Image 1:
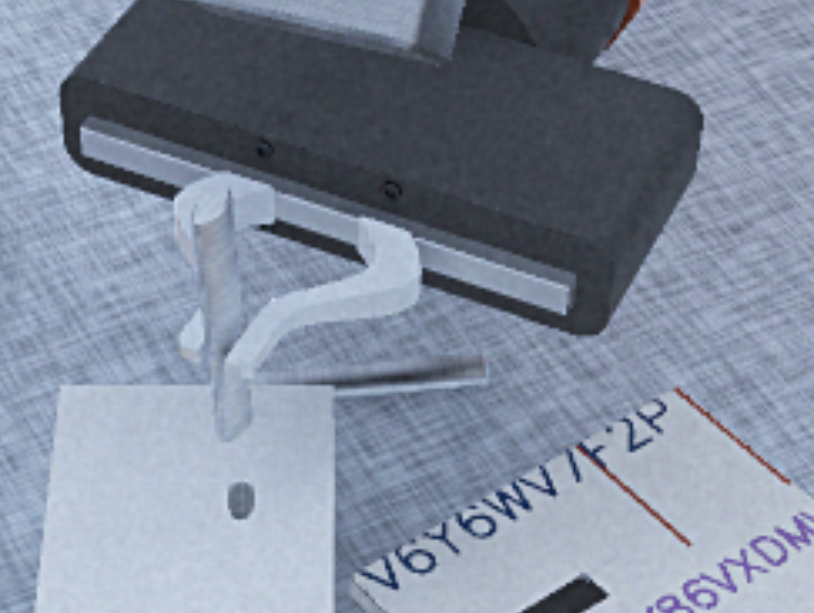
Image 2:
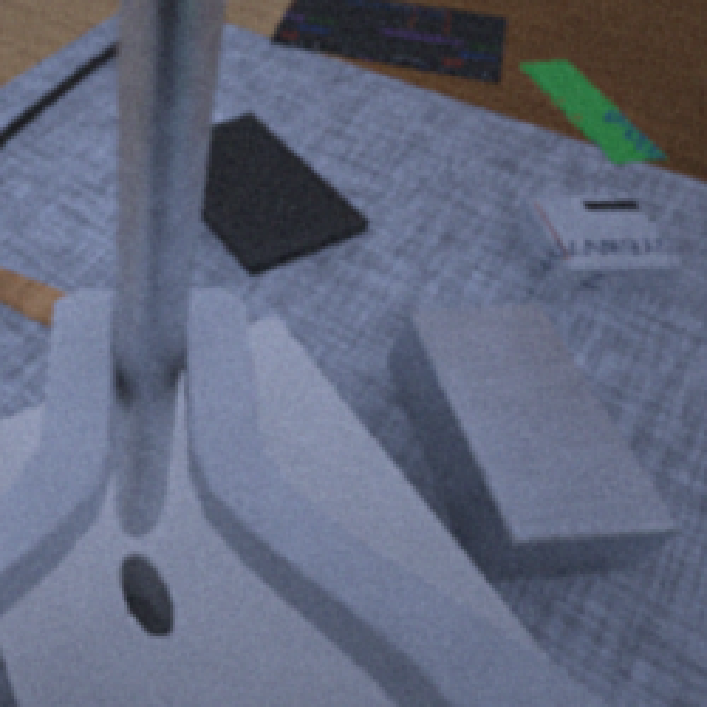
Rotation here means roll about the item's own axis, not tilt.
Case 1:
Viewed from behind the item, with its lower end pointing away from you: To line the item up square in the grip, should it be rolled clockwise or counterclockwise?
Counterclockwise
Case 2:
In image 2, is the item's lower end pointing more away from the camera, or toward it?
Away
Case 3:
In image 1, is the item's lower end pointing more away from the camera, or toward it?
Away
